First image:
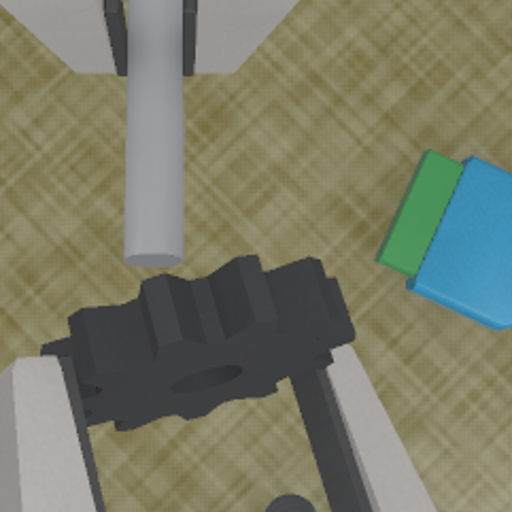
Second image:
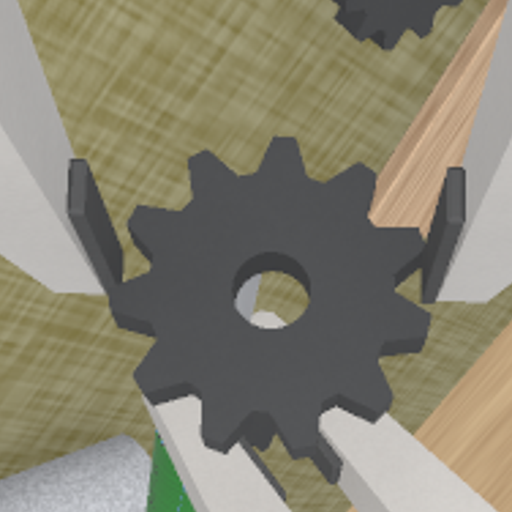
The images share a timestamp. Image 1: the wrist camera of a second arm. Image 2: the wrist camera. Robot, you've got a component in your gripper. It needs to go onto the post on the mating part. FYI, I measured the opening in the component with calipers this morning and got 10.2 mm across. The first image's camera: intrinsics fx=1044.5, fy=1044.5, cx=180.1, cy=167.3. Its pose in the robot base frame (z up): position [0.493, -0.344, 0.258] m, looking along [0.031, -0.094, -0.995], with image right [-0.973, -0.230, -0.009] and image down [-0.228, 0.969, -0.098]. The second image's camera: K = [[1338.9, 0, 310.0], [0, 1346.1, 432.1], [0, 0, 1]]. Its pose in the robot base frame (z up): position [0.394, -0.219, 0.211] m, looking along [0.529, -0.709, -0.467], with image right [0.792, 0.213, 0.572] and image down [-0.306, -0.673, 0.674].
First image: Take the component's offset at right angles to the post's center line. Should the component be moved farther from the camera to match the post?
Yes
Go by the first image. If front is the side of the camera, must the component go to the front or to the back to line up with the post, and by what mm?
To the back, 16.2 mm.
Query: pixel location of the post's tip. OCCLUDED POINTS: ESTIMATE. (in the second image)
(235, 250)
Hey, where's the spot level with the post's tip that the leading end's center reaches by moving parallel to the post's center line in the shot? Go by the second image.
(261, 351)
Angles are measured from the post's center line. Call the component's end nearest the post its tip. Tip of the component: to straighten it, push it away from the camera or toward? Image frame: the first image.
Toward
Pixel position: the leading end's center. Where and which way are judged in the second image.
(272, 307)
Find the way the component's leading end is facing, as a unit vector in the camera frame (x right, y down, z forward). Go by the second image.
[-0.01, 0.18, 0.98]
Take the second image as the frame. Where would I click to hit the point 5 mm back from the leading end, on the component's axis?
(271, 297)
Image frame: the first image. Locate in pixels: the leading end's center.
(190, 320)
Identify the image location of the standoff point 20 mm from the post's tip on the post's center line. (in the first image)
(152, 389)
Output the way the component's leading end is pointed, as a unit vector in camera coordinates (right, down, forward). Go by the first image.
[-0.25, -0.86, 0.43]
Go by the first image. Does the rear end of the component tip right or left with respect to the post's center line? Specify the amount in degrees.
right, 15°
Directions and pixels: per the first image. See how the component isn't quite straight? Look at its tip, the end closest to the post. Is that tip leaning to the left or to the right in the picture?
Left
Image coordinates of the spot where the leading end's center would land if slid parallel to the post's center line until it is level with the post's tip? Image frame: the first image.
(190, 233)
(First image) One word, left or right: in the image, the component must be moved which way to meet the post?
left
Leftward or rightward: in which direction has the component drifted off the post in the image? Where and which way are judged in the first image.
Rightward
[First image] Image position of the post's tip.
(153, 260)
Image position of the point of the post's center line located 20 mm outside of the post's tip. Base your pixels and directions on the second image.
(250, 171)
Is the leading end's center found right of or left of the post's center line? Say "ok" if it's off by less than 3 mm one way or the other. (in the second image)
right
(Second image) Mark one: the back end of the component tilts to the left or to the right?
left
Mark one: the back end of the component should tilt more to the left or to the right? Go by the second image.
right
